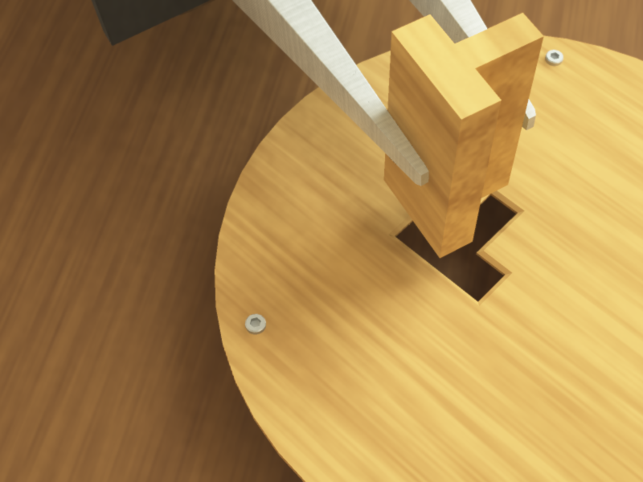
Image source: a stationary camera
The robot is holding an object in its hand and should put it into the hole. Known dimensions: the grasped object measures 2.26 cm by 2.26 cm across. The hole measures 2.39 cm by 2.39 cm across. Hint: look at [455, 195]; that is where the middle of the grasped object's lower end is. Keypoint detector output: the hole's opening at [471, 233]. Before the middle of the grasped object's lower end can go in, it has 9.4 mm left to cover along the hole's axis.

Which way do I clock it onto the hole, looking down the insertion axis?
Counterclockwise
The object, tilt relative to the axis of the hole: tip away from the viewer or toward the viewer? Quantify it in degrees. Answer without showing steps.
2 degrees away
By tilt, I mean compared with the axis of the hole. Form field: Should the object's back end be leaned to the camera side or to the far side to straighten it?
The back end should be leaned 2° to the far side.
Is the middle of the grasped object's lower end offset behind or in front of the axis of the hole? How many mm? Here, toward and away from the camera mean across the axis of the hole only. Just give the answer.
2.5 mm behind
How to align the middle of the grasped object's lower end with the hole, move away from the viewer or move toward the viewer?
Toward
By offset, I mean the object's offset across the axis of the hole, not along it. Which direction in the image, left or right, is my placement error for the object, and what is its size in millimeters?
Left, 4.9 mm
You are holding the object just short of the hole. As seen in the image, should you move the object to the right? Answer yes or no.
Yes
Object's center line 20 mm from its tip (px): [464, 141]
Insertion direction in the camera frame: [0.00, 0.53, 0.85]
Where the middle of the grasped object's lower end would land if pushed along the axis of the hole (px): [451, 219]
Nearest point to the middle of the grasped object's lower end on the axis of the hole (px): [476, 209]
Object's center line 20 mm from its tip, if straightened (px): [466, 139]
